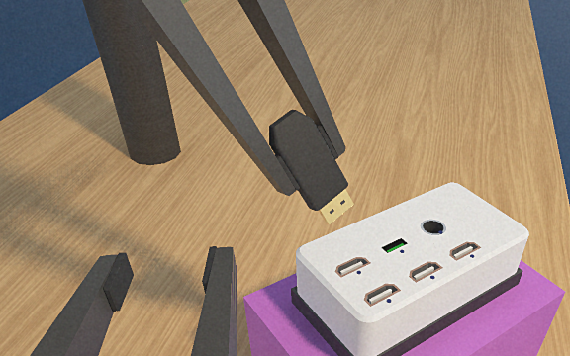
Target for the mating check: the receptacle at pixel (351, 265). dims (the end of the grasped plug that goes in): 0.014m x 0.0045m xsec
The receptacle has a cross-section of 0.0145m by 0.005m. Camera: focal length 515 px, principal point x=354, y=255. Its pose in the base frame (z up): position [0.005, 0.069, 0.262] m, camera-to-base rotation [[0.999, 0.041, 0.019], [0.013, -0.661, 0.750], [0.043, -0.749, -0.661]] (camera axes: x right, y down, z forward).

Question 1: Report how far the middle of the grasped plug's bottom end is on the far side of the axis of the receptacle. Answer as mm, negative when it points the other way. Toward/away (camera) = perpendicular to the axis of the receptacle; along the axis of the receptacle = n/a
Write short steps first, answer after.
Leading end at x=339, y=213, receptacle at x=351, y=265
Gap along the axis ≈ 22.8 mm
Pushed straight in, it lands at x=338, y=254
Its miss has a component of 11.0 px further from the camera
Scale that way ≈ 1.51 px/mm
Offset = 11.0 / 1.51 = 7.3 mm
=> 7.3
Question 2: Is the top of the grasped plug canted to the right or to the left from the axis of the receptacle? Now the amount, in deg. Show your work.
Leading end at x=339, y=213
30 mm back along its center line: x=304, y=154
If it were straight, that would be at x=341, y=150
The difference has a component of 37.6 px to the left
At about 2.6 px/mm, that's 37.6 / 2.6 = 14.5 mm
Its top leans asin(14.5 / 30) = 29° that way, so its leading end points to the right
=> 29° left
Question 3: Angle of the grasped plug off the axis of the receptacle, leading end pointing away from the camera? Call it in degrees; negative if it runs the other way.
-5
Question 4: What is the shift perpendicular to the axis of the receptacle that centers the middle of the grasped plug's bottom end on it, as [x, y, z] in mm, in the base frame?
[6.2, -7.3, 0.0]
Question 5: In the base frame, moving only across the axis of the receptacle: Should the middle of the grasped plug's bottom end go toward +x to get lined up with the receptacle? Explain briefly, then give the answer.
Move to the right ≈ 6.2 mm, along [1.00, 0.00, 0.00]
Move further from the camera ≈ -7.3 mm, along [0.00, 1.00, 0.00]
x: 6.2 × 1.0 + -7.3 × 0.0 = 6.2 mm
=> Yes
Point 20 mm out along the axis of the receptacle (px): x=353, y=230
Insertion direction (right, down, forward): [-0.04, 0.75, 0.66]
